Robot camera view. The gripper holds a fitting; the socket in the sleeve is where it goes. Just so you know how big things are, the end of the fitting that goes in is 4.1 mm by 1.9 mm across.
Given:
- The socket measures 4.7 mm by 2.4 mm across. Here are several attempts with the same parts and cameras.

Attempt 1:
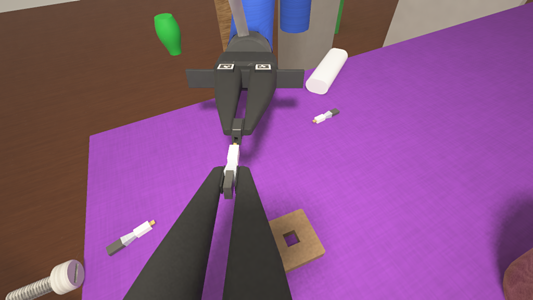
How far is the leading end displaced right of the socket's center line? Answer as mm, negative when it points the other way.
0
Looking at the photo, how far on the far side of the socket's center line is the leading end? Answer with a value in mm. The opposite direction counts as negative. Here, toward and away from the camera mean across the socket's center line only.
0
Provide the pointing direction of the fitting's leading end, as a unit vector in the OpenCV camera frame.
[-0.03, -0.60, 0.80]

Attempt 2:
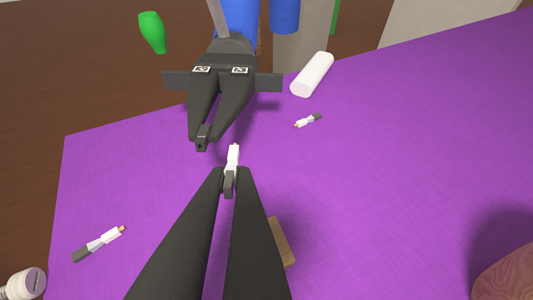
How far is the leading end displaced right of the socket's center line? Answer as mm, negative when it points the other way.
+22
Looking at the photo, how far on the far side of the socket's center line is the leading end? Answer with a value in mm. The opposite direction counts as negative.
-9
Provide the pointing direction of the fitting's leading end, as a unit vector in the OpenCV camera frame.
[-0.03, -0.60, 0.80]

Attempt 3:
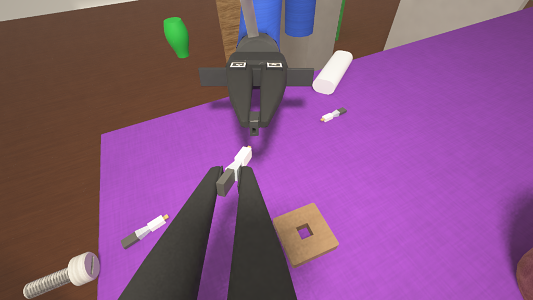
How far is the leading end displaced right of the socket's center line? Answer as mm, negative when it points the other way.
-2
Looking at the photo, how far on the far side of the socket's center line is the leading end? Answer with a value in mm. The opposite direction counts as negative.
+5
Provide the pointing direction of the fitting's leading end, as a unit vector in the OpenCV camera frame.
[0.28, -0.51, 0.81]

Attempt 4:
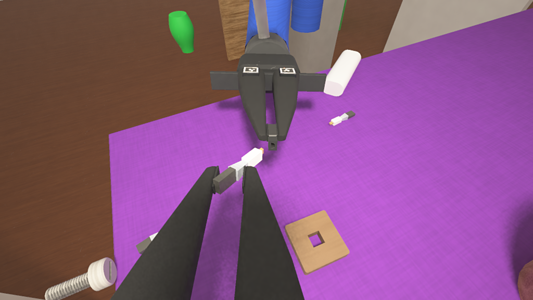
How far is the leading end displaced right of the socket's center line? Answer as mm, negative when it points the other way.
-7
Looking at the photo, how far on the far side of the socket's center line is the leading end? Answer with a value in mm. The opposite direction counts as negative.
-5
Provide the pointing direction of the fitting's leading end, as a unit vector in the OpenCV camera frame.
[0.54, -0.45, 0.72]

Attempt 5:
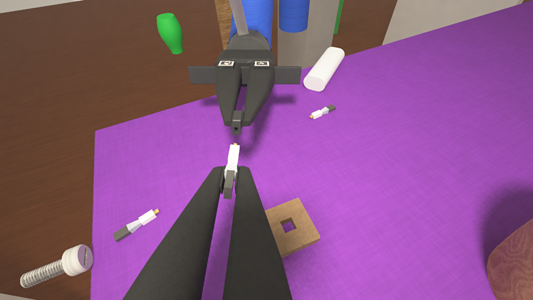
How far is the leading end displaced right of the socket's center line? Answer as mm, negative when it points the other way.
+1
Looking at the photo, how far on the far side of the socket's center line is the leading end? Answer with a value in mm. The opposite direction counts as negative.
-1
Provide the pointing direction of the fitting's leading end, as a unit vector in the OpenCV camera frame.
[-0.03, -0.60, 0.80]

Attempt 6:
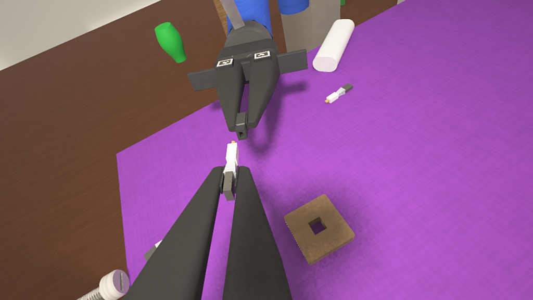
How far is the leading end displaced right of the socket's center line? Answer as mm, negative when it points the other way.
-4
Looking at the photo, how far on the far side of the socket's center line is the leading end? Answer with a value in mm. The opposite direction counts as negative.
+3
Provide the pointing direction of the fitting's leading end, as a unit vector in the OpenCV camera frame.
[-0.05, -0.67, 0.74]

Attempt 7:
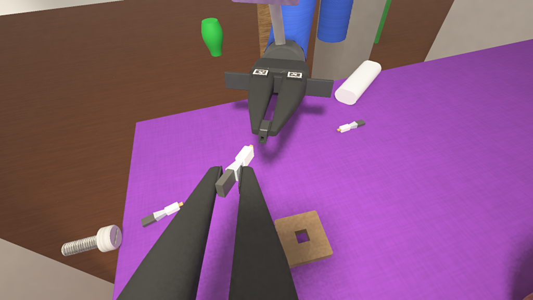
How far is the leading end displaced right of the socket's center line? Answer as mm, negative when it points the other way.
-5
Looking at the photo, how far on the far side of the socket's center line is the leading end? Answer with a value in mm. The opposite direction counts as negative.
-8
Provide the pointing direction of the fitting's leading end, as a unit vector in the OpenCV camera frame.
[0.33, -0.54, 0.77]
